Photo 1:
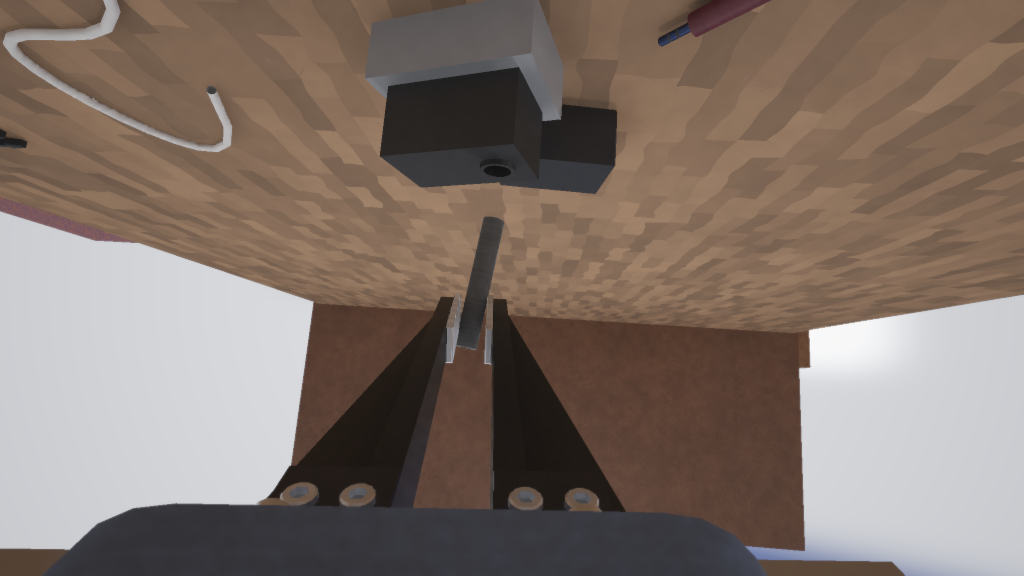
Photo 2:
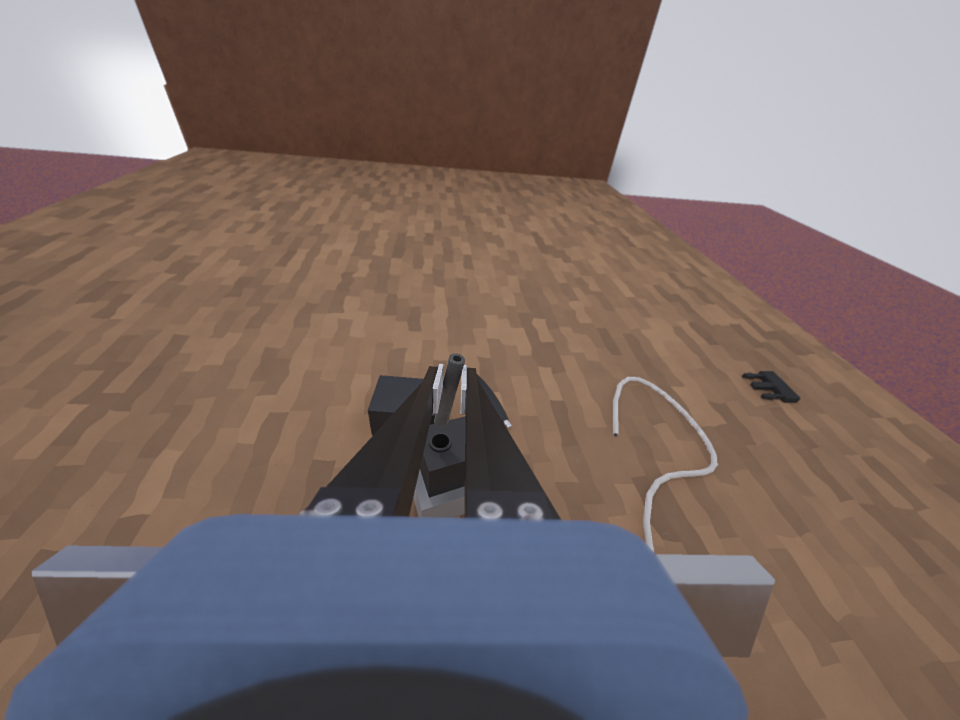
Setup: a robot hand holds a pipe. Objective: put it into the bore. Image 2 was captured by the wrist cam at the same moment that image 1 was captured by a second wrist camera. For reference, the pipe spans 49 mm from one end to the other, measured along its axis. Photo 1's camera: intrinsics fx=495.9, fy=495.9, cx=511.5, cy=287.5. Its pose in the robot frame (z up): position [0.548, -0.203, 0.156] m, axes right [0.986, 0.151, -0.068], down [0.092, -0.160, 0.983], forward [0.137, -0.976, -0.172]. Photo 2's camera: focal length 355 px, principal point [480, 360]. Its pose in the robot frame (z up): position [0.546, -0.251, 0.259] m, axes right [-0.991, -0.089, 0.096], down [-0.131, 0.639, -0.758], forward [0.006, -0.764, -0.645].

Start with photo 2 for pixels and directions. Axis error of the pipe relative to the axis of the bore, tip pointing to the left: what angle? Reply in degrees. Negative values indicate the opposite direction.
8
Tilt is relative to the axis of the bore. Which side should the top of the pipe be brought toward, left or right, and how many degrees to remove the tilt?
Left, 8°
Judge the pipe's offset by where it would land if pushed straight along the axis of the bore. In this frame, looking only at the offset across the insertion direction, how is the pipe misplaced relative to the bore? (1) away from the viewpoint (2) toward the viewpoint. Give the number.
2
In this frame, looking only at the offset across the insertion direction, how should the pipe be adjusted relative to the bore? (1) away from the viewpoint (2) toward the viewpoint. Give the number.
1
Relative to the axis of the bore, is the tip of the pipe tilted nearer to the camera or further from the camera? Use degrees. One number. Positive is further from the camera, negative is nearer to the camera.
1
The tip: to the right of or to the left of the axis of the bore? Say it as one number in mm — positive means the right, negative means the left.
-0.2
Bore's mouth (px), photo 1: [497, 171]
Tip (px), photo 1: [493, 220]
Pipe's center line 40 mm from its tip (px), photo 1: [470, 323]
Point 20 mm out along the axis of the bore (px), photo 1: [493, 221]
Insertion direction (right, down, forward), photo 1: [0.07, -0.98, 0.17]
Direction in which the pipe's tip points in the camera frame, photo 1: [0.20, -0.96, 0.18]
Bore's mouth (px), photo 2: [440, 440]
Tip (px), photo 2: [441, 421]
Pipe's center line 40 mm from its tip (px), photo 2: [453, 371]
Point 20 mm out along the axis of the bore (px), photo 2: [441, 419]
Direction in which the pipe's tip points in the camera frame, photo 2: [-0.23, 0.74, 0.64]
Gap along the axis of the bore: 20.3 mm
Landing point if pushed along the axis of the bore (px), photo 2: [440, 443]
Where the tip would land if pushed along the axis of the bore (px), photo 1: [497, 169]
